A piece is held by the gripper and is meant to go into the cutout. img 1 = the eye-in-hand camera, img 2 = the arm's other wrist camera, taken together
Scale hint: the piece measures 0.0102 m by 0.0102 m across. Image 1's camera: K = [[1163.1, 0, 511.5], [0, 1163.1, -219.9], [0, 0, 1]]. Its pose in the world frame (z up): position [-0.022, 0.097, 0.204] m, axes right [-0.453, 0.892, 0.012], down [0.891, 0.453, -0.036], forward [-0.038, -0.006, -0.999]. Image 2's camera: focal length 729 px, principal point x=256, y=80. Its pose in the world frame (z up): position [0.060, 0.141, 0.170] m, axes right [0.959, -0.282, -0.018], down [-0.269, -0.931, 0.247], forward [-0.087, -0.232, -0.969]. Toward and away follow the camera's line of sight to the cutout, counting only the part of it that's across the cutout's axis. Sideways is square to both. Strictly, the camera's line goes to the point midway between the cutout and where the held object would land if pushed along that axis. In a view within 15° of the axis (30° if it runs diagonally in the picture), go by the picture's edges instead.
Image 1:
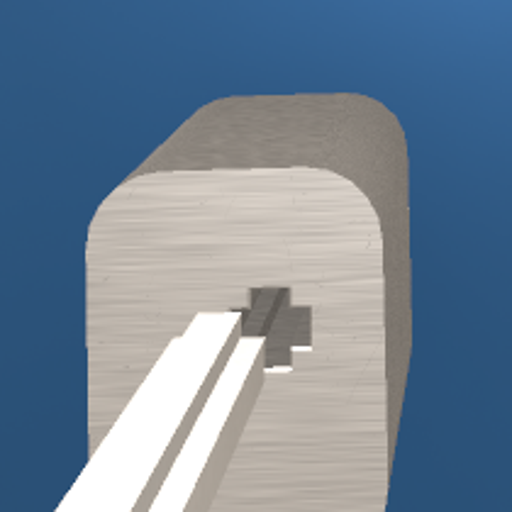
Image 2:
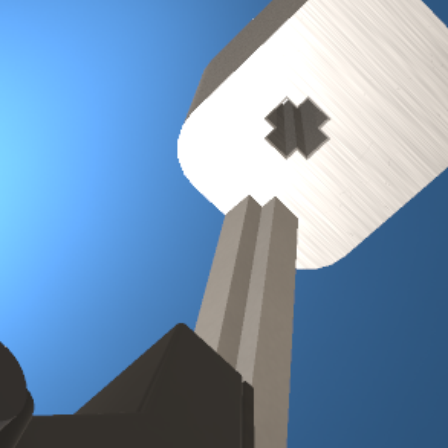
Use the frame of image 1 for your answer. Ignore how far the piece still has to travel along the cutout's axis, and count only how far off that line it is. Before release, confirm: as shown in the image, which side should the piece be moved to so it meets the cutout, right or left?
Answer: Right
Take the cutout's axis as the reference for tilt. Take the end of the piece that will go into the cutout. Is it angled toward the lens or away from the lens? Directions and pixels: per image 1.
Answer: Away from the lens
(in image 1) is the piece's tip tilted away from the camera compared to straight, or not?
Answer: yes
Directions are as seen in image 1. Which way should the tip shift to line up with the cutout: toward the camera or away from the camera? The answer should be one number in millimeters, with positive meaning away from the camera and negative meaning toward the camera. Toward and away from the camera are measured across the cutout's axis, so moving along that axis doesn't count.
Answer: 7.7
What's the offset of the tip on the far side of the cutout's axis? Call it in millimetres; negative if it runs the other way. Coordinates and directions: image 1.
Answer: -7.7
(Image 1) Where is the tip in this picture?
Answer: x=218, y=360
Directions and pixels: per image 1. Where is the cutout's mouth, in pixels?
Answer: x=270, y=329
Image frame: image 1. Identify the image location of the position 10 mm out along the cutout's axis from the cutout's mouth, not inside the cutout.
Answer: x=254, y=363
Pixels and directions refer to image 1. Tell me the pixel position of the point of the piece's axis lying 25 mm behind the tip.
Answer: x=158, y=470
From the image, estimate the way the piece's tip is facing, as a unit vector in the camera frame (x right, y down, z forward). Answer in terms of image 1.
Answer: [-0.03, 0.10, 0.99]
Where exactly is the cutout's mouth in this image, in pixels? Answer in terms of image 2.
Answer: x=297, y=128
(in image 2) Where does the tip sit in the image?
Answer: x=261, y=227
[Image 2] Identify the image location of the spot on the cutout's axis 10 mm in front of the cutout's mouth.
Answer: x=299, y=146
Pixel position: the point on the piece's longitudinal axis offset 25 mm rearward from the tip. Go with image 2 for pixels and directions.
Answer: x=245, y=330
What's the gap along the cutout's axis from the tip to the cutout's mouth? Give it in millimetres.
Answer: 28.3 mm
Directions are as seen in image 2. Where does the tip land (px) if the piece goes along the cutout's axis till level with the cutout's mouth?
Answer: x=263, y=160
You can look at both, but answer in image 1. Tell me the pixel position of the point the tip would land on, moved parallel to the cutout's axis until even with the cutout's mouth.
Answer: x=268, y=264
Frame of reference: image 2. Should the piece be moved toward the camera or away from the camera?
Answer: toward the camera
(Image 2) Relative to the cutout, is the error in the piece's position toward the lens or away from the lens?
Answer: Away from the lens
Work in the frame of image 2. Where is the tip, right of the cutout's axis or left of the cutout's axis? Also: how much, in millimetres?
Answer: left, 6.4 mm
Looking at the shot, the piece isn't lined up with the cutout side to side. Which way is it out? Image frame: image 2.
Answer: Left
